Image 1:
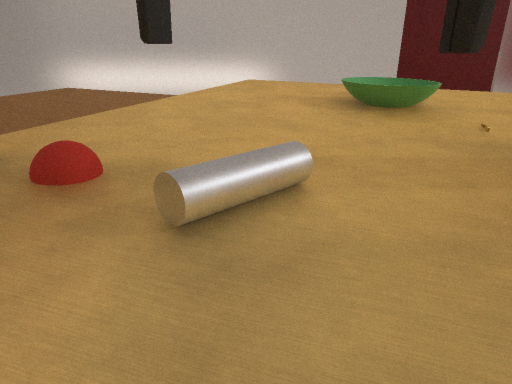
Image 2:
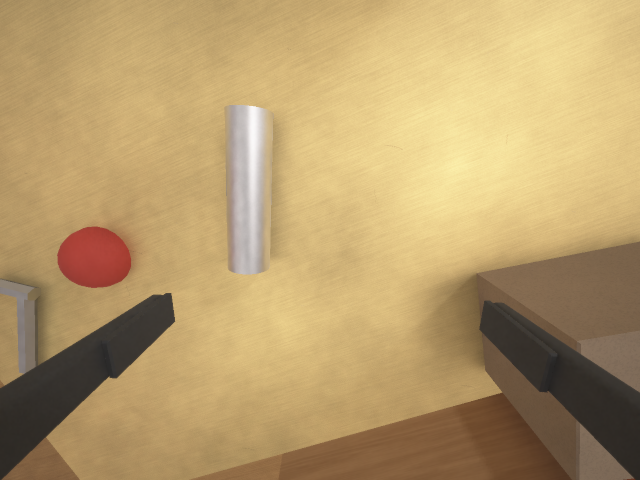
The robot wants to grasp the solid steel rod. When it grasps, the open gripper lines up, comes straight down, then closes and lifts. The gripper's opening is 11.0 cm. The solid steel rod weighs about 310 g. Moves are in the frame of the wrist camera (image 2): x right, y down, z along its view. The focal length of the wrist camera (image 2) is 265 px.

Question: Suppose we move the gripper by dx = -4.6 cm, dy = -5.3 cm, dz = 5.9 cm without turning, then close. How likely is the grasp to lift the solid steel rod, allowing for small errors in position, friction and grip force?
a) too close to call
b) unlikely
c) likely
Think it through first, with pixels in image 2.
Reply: Open fingertips: (151, 191) and (338, 194)
Their height above the table: 0.6 cm
Way in: clear.
The fingers overlap it by 1.8 cm from their tips.
Width at the pads: 2.4 cm
Once gripped, the pads press on it head-on.
Weight: about 310 g
Center of mass: (249, 194), 0.0 cm horizontally from the middle of where it's gripped
The pads can hold that.
Answer: c

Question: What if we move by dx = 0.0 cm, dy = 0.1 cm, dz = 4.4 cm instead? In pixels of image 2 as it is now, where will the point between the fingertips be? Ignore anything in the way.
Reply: (323, 289)

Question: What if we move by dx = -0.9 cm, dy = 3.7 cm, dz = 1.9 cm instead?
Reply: (302, 384)

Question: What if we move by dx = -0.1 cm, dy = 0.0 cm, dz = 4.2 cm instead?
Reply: (320, 289)

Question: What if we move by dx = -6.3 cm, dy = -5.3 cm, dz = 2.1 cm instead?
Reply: (180, 177)

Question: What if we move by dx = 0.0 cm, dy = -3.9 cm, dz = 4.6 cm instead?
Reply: (323, 214)

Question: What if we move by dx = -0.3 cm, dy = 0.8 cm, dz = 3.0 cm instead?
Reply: (317, 311)
